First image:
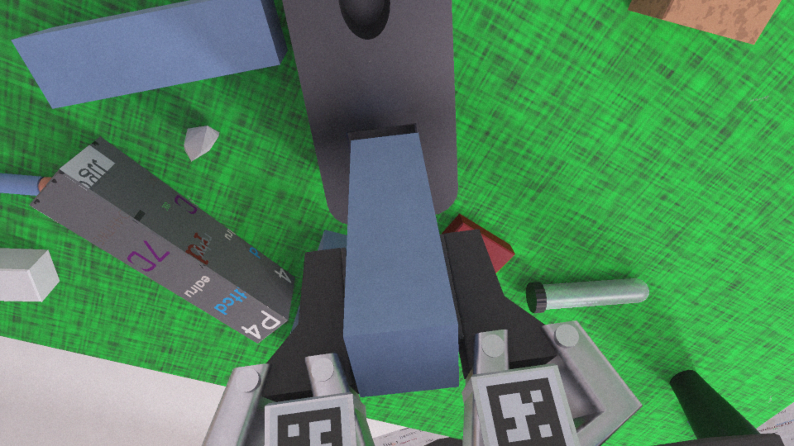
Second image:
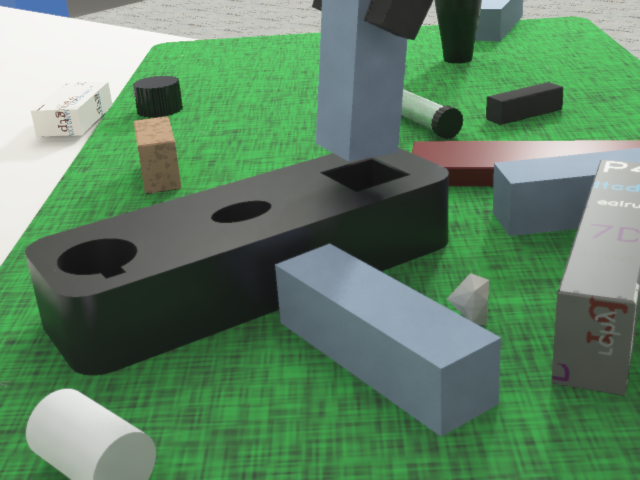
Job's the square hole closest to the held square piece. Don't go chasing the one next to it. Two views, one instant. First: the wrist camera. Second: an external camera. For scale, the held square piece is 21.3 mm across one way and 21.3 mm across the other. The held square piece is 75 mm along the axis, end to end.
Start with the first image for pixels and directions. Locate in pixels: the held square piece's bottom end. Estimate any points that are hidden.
(388, 165)
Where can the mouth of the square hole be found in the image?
(385, 159)
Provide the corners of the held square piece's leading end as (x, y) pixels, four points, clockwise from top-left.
(350, 140), (418, 132), (422, 188), (360, 195)
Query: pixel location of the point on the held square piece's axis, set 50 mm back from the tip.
(397, 273)
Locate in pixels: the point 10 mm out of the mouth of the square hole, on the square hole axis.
(387, 172)
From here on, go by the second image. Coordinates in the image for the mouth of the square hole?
(364, 173)
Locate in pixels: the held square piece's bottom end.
(356, 148)
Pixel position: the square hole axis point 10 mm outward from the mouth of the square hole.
(363, 147)
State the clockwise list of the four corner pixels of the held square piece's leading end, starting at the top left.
(315, 143), (363, 135), (397, 152), (348, 161)
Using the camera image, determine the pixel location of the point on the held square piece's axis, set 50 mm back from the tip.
(365, 7)
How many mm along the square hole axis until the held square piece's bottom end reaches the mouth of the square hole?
10 mm
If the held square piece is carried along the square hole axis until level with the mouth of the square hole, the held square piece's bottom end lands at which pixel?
(357, 174)
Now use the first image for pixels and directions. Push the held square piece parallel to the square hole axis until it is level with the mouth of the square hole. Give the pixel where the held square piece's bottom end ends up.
(386, 152)
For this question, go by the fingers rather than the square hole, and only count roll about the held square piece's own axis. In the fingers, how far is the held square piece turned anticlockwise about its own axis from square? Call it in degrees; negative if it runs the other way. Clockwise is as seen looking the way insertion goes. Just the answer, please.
0
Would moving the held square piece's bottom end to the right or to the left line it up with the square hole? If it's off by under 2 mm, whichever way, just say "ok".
ok
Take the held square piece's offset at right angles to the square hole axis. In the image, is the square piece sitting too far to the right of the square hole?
Yes
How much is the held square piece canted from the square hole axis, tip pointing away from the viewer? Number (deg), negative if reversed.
-6
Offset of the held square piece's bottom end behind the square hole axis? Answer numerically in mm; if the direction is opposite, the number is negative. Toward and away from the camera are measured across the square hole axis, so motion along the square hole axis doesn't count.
-3
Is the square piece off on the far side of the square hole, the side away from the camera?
No
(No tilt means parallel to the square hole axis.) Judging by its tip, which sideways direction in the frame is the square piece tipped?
Right
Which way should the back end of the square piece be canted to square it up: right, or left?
It should be canted right.
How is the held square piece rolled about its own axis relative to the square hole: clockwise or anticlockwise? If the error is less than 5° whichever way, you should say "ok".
ok
